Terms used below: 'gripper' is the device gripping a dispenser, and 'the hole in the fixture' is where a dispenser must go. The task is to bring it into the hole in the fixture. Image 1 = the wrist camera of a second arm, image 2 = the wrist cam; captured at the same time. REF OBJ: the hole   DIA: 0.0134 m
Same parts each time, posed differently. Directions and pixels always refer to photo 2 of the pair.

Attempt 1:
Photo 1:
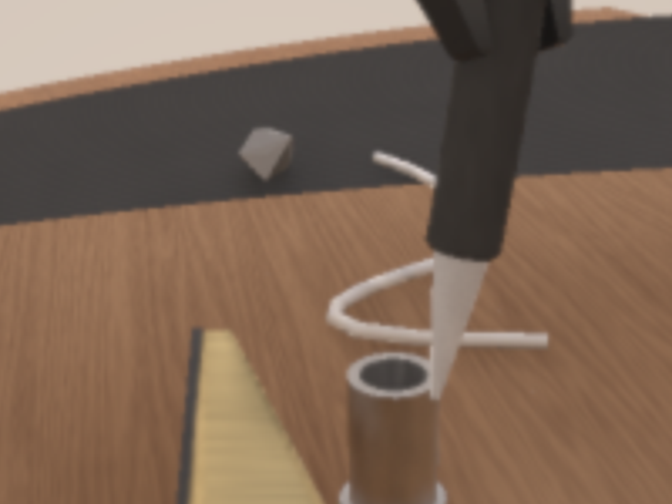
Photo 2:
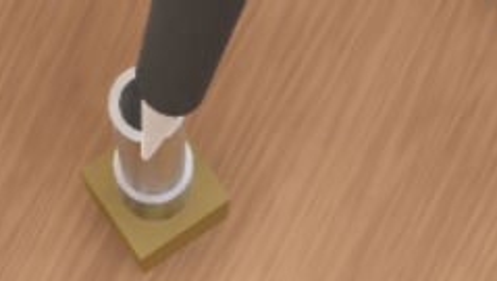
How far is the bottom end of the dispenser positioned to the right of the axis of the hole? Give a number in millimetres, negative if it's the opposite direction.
-1.6
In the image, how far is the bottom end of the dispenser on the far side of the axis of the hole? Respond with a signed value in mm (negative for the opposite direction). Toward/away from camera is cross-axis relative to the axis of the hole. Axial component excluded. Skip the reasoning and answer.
-12.1
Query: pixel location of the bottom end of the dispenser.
[145, 155]
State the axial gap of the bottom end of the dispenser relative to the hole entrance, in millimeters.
0.4 mm

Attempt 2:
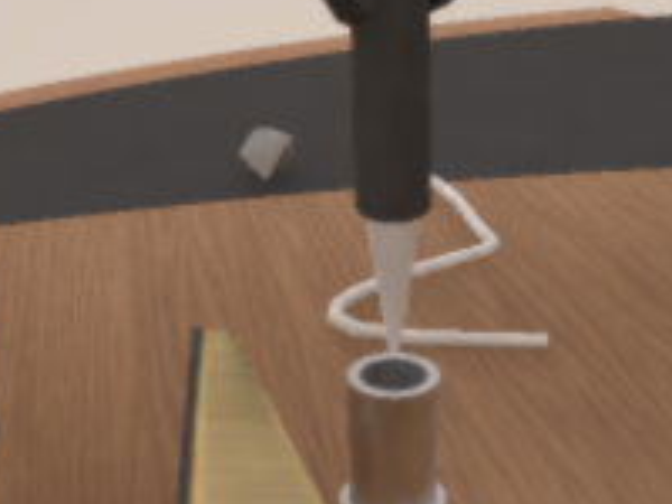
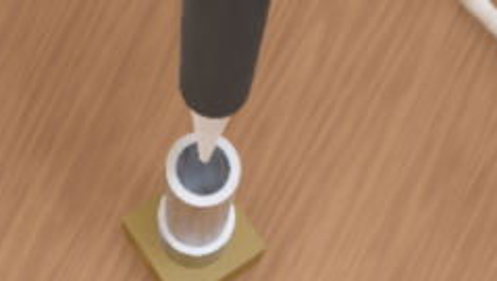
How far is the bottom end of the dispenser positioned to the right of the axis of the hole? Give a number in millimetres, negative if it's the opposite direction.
0.0
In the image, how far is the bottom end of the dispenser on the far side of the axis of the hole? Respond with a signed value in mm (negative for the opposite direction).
0.0
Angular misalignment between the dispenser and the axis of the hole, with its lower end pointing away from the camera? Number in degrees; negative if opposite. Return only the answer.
0
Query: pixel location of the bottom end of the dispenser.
[204, 157]
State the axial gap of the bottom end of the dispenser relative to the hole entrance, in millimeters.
5.3 mm

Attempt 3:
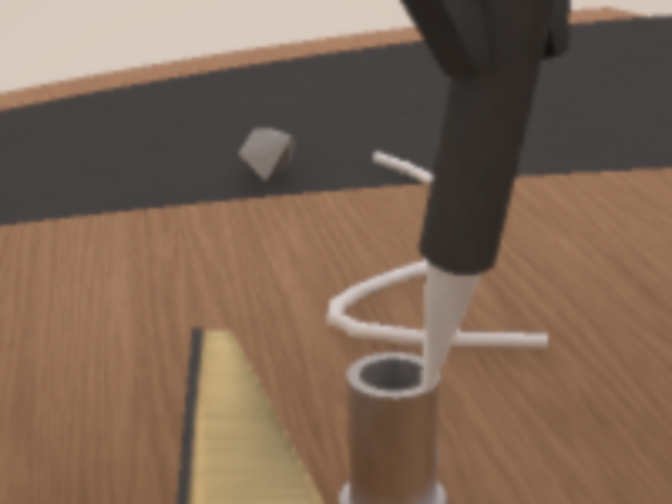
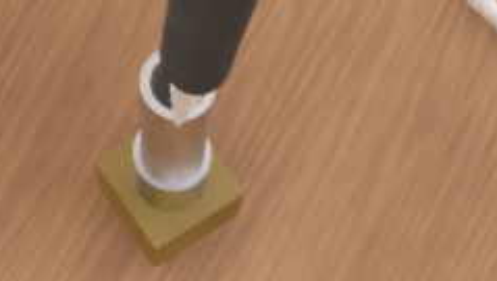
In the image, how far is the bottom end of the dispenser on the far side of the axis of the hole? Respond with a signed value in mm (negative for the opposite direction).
-9.8
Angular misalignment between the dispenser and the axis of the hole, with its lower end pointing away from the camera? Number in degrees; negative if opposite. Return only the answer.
+11
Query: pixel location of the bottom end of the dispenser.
[178, 120]
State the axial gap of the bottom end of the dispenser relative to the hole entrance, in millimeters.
1.1 mm

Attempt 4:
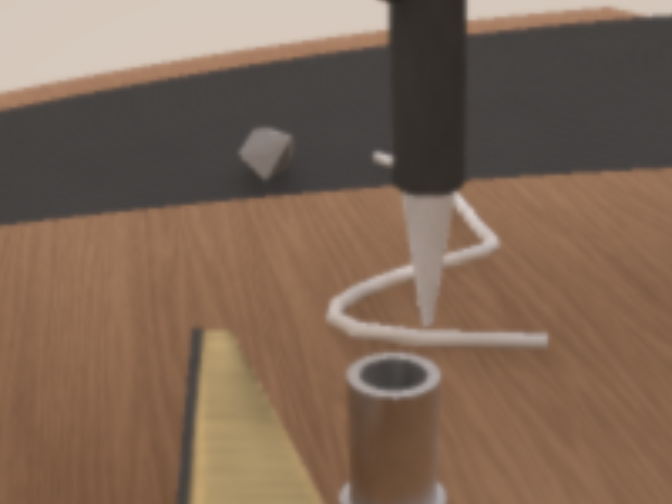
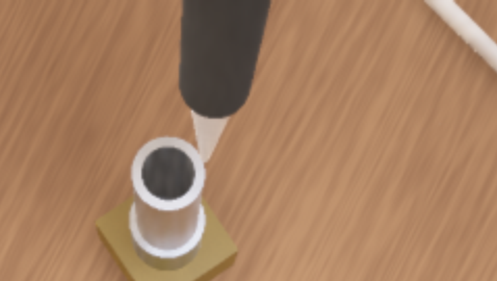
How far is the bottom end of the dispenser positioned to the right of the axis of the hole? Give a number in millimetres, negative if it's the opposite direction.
+8.4
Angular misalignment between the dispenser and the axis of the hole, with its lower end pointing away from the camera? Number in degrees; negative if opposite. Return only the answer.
0
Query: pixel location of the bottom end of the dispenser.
[204, 157]
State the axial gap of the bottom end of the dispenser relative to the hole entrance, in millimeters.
8.4 mm

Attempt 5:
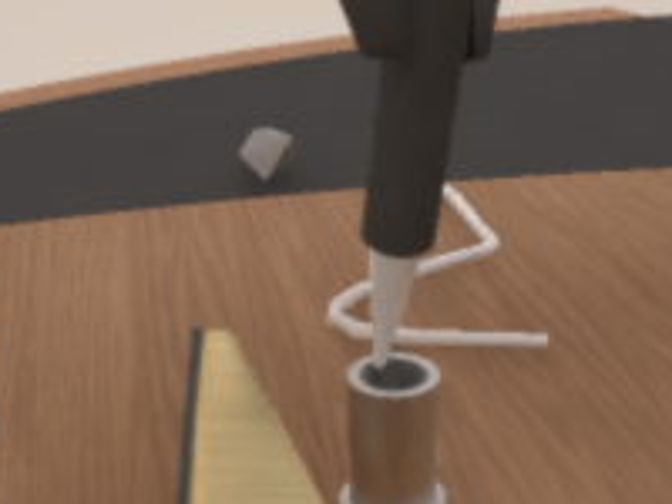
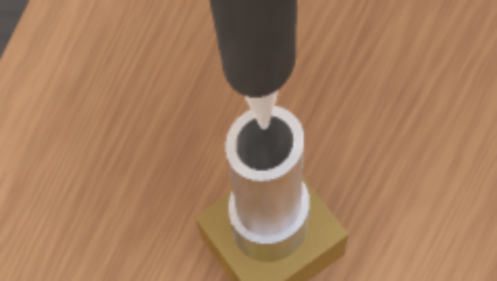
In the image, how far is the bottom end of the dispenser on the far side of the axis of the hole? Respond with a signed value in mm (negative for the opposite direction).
+4.4
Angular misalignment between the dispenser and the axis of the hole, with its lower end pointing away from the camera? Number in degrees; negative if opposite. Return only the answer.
+11
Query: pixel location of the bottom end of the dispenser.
[264, 124]
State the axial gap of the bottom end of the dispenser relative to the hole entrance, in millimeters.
0.3 mm

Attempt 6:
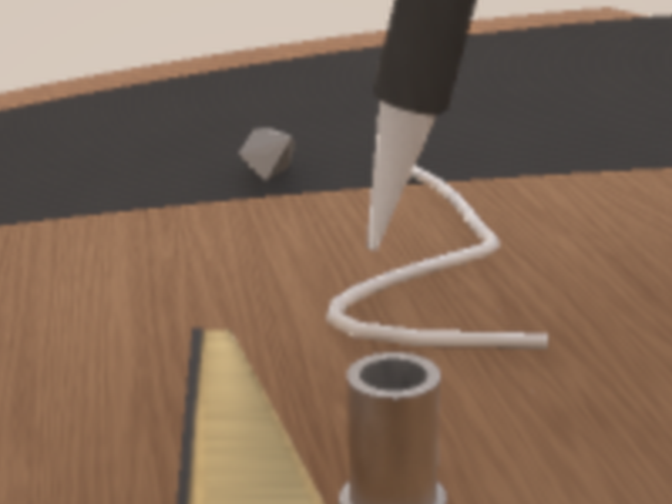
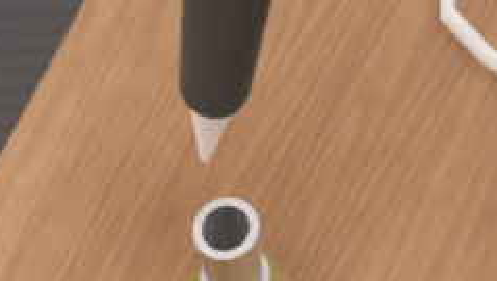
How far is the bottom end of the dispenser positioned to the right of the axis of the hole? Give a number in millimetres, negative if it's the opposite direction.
-1.7
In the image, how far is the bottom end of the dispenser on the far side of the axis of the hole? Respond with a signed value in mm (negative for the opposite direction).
+3.7
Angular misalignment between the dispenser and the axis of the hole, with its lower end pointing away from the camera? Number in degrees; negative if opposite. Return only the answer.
+11
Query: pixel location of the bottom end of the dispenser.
[204, 157]
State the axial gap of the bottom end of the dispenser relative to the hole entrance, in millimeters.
26.1 mm
